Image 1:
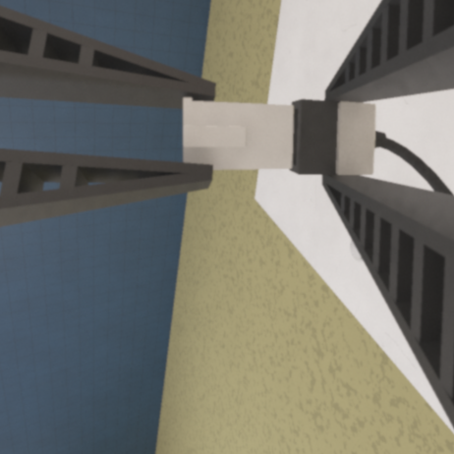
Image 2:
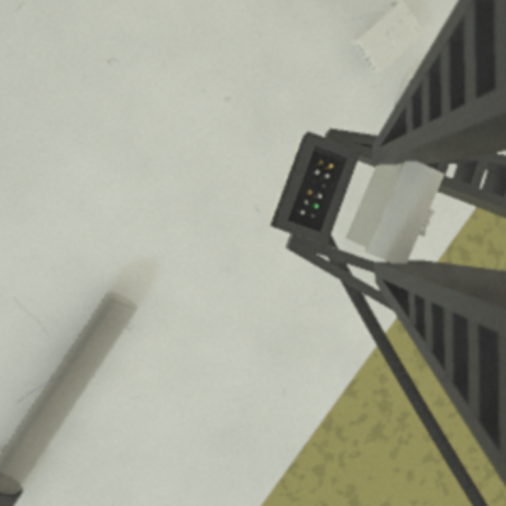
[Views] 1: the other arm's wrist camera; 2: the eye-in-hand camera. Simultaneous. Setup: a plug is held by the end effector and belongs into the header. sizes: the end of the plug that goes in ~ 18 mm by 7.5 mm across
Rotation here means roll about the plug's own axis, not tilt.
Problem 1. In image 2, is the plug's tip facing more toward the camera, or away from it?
Away

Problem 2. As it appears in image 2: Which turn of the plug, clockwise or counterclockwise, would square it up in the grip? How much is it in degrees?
Counterclockwise, 23.8 degrees
